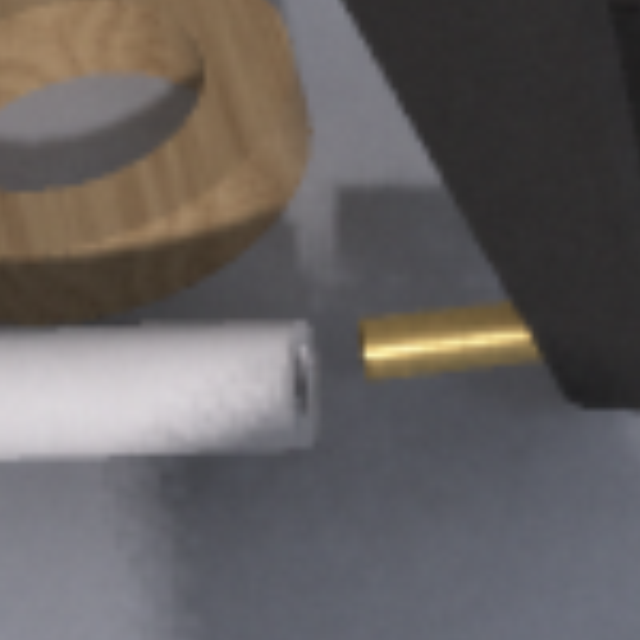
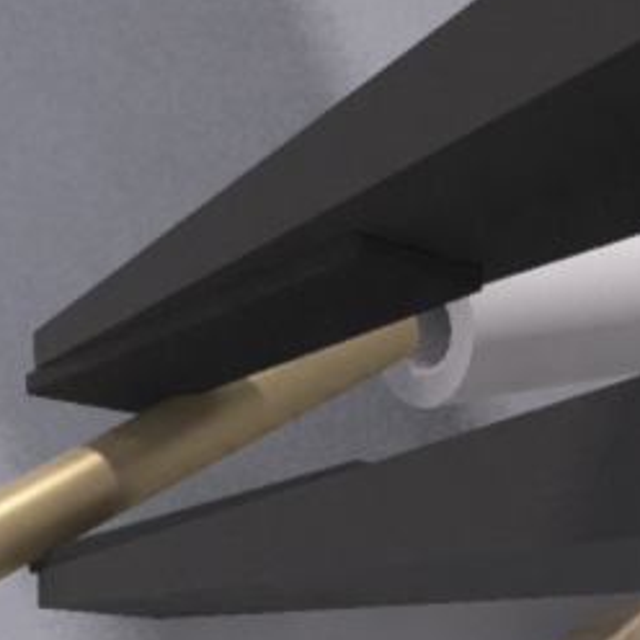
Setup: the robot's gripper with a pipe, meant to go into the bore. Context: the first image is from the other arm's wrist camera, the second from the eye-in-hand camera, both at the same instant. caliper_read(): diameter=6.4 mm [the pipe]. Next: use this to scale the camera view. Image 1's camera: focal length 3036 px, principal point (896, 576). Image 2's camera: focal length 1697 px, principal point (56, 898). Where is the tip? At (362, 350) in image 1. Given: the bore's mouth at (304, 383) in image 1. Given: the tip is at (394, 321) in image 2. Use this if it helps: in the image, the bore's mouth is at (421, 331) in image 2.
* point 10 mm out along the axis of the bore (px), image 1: (400, 380)
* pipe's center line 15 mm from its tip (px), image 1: (509, 332)
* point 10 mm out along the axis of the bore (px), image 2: (334, 343)
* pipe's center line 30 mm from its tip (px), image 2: (108, 475)
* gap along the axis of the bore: 7 mm
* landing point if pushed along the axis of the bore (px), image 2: (456, 313)
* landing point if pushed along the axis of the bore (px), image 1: (294, 352)
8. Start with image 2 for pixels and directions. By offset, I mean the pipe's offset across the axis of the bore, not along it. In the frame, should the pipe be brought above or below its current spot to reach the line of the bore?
Below
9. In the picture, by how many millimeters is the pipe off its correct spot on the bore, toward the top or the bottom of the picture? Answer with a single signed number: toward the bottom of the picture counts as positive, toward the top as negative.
-1 mm
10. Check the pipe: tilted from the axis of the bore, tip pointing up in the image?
yes
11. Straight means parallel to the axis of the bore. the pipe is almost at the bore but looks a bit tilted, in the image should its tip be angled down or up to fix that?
its tip should be angled down.
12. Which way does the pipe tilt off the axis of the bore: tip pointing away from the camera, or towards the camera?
towards
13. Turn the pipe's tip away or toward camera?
away
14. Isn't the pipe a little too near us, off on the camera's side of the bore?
Yes
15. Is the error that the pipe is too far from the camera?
No
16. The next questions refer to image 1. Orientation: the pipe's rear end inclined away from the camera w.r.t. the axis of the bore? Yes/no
yes
